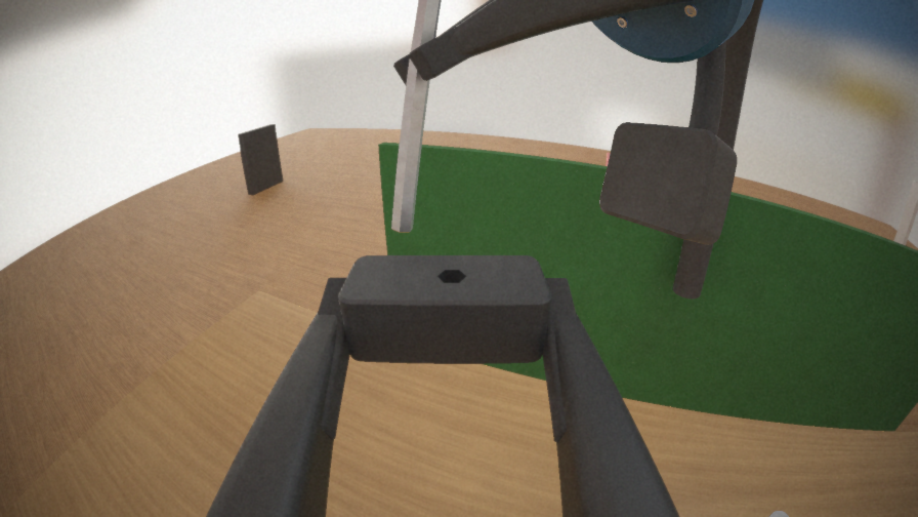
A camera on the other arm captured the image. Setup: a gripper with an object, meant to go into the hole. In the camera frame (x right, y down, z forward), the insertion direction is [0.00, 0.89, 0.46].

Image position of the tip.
[402, 229]
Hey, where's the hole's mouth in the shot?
[451, 276]
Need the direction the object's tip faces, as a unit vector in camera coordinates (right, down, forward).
[-0.14, 0.91, 0.38]
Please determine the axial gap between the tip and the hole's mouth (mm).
0.5 mm
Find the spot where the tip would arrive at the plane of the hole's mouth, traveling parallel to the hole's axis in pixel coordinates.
[402, 231]
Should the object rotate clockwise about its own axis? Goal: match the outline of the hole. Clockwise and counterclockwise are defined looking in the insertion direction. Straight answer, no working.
Yes
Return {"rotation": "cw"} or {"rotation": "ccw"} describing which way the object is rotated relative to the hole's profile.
{"rotation": "ccw"}
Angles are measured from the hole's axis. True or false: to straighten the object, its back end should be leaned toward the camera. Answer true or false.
true
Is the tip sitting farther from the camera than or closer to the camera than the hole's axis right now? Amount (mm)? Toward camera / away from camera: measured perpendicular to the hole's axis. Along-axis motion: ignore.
Farther, 25.2 mm
